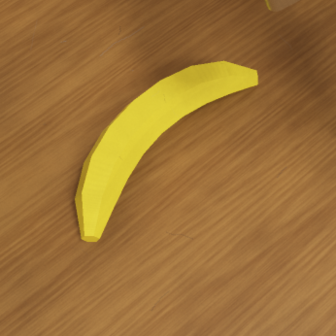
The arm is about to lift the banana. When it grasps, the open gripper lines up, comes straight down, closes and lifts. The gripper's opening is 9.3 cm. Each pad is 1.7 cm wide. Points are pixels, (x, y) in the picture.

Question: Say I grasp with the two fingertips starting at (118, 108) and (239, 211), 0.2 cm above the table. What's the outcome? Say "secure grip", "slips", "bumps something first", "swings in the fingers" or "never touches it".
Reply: secure grip
